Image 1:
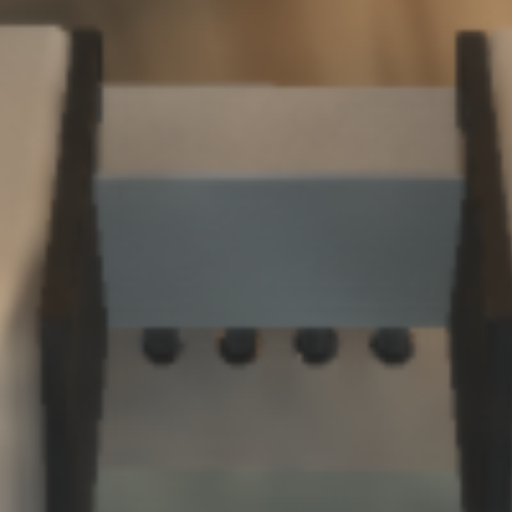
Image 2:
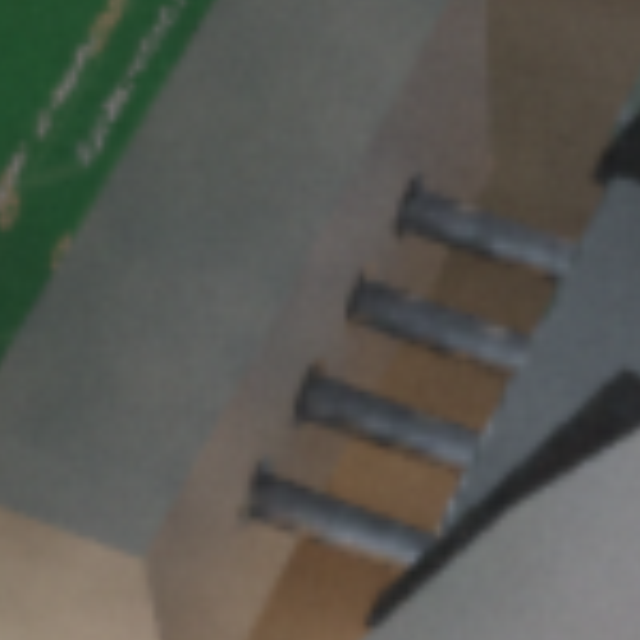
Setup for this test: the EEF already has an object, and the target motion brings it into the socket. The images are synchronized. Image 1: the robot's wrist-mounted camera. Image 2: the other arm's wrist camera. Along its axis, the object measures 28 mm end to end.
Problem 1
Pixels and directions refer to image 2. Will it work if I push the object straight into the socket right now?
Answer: Yes. It's lined up and straight, so guide it straight in.
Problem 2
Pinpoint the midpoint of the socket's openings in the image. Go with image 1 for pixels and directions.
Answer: (277, 343)
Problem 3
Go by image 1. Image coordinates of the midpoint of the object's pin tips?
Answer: (277, 339)
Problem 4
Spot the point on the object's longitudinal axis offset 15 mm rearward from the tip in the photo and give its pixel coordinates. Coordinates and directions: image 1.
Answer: (278, 232)
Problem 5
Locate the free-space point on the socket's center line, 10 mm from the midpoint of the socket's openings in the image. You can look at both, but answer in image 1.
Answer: (277, 274)
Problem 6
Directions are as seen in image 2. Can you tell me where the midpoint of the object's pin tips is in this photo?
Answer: (338, 349)
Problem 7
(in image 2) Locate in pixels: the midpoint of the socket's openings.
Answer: (334, 345)
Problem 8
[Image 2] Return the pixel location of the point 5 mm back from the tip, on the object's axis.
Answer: (448, 388)
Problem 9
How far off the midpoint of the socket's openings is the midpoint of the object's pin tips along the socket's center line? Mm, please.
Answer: 0.2 mm
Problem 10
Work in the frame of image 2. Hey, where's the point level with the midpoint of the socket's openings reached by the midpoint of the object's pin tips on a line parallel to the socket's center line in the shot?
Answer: (334, 347)
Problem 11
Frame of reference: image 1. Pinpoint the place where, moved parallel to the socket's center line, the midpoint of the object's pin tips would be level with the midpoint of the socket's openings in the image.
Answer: (277, 340)
